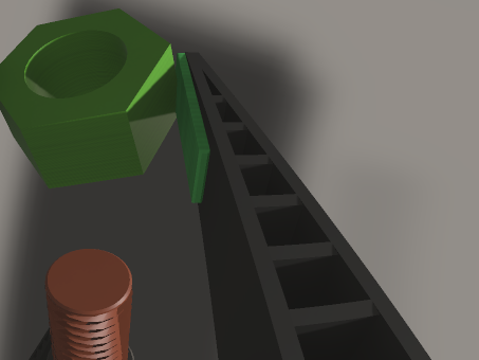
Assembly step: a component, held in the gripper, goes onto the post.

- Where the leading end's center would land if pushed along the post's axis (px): [96, 223]
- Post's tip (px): [88, 278]
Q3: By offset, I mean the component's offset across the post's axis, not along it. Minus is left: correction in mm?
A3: -2 mm
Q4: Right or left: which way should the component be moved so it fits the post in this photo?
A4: left
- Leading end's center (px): [95, 123]
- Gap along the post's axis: 35 mm
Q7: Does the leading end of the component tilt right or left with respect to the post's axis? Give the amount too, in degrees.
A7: Right, 13.5°
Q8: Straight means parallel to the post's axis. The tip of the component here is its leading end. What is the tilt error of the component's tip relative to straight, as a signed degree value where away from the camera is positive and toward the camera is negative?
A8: +10.5°
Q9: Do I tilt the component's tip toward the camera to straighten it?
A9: Yes.
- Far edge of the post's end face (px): [88, 248]
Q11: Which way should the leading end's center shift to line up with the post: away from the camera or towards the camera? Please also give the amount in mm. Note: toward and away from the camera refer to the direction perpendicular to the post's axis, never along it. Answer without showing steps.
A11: Towards, 21 mm
